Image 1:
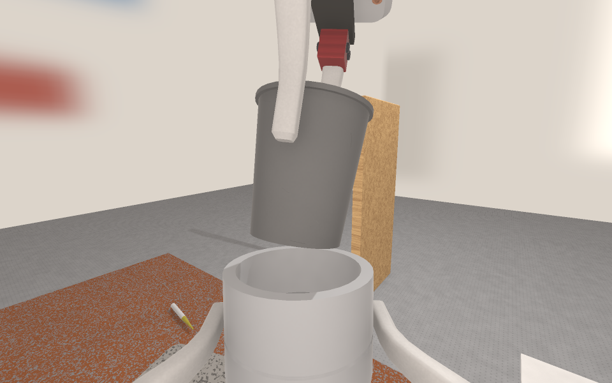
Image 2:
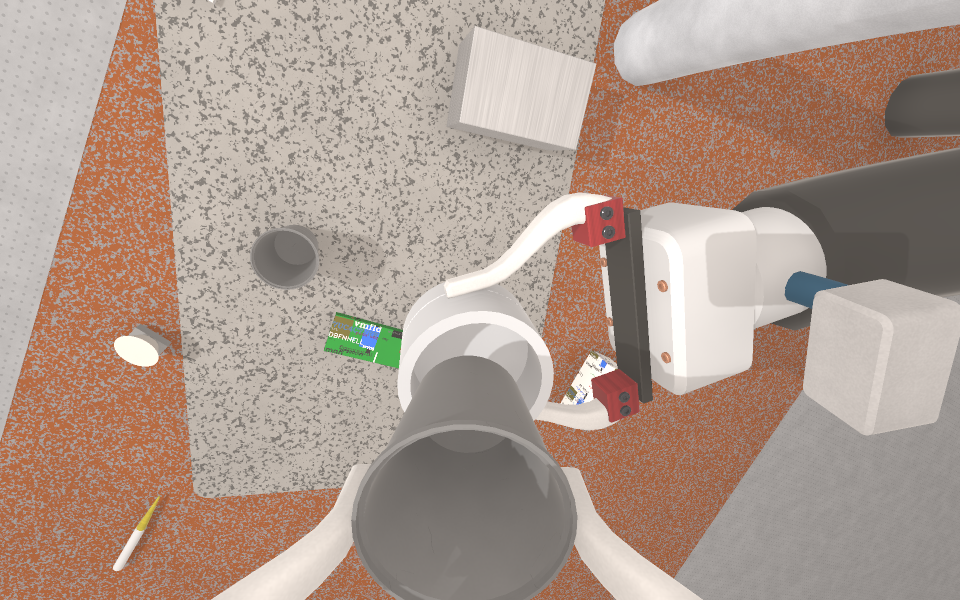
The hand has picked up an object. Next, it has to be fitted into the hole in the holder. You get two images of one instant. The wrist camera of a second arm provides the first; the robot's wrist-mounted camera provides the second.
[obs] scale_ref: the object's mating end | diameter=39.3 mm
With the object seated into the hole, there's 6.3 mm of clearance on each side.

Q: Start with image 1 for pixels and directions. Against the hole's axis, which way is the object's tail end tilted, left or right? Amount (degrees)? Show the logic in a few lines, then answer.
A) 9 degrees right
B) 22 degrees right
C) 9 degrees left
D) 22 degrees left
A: Leading end at (295, 238)
50 mm back along its center line: (311, 126)
If it were straight, that would be at (294, 122)
The difference has a component of 17.4 px right
At about 2.29 px/mm, that's 17.4 / 2.29 = 7.6 mm
Its tail end leans asin(7.6 / 50) = 9° that way, so its leading end points left
=> A

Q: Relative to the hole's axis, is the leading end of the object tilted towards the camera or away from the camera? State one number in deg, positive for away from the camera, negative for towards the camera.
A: -5

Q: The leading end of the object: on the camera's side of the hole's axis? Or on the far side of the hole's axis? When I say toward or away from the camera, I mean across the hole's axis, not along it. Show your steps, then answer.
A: Image 1: leading end at (295, 238), hole at (298, 265)
Image 2: leading end at (468, 405), hole at (477, 383)
Let g be the gap along the axis, d the offset away from image 1's camera, and s the offset to the right in image 1
s ≈ -1.4 mm
In image 1 it looks 11.6 mm out along the axis: 0.94 g + 0.34 d = 11.6
In image 2 it looks -5.1 mm across the axis (right is positive): -1.0 d - 0.02 s = -5.1
Solving: g = 10.5 mm, d = 5.1 mm
=> far side
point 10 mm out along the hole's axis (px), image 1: (298, 242)
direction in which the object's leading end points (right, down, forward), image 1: [-0.14, 0.99, -0.03]
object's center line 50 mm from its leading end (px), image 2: (465, 500)
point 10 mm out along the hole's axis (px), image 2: (480, 398)
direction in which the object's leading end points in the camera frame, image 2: [-0.02, -0.22, 0.98]
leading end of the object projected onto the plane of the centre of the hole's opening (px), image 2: (465, 390)
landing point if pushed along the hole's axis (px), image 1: (295, 261)

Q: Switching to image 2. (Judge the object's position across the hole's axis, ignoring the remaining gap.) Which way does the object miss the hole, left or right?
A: left

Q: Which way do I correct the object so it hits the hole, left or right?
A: right

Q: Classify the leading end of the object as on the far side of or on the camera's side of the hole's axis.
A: far side

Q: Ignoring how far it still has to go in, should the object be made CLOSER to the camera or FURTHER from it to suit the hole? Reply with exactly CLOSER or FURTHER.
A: CLOSER
